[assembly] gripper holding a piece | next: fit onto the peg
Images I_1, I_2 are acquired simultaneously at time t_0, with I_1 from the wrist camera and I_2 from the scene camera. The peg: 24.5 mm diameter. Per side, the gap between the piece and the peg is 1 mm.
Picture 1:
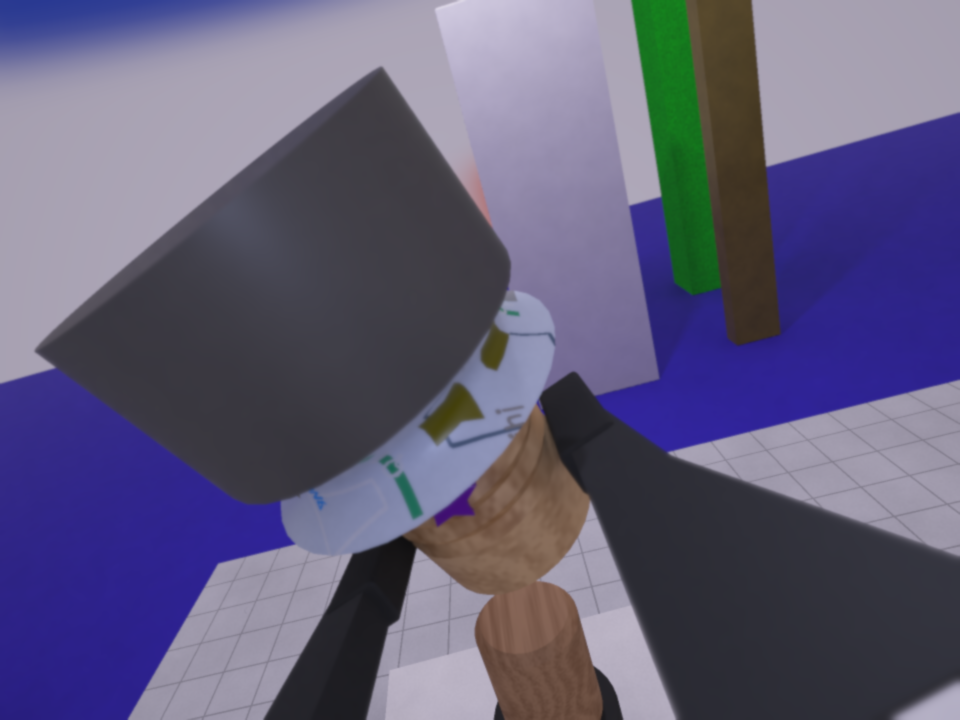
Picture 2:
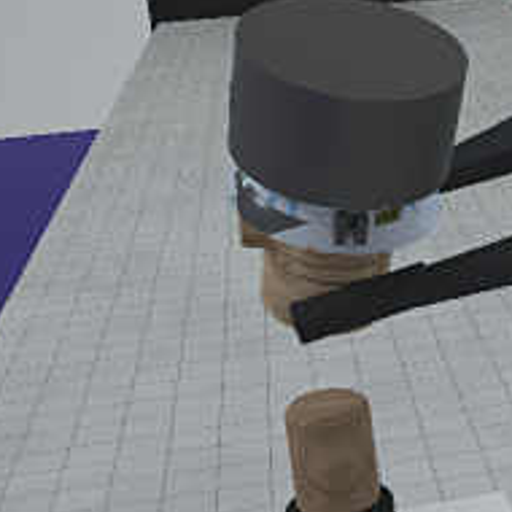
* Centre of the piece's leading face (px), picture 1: (514, 513)
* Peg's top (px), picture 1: (523, 614)
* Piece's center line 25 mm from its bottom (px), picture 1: (443, 439)
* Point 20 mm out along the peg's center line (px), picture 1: (501, 547)
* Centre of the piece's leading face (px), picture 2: (322, 298)
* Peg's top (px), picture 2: (326, 402)
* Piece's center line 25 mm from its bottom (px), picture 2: (331, 224)
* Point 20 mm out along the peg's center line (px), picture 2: (317, 337)
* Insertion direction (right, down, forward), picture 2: [0.06, 0.94, 0.33]
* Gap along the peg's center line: 29.8 mm
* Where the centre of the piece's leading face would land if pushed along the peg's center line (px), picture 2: (334, 394)
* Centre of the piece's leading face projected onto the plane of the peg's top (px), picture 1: (546, 619)

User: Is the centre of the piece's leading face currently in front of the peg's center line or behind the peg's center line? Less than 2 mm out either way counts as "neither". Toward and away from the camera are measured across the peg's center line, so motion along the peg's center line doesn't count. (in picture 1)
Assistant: In front

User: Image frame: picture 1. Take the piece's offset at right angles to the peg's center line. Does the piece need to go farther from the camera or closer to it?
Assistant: Farther from the camera, by 3.5 mm.

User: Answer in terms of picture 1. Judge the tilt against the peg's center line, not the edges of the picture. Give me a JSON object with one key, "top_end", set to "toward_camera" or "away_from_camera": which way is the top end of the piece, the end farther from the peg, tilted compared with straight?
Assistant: {"top_end": "toward_camera"}

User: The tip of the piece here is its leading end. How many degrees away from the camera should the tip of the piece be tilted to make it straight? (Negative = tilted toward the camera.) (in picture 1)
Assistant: -9°

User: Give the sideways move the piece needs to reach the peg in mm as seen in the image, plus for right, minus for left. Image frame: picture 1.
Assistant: -4.7 mm
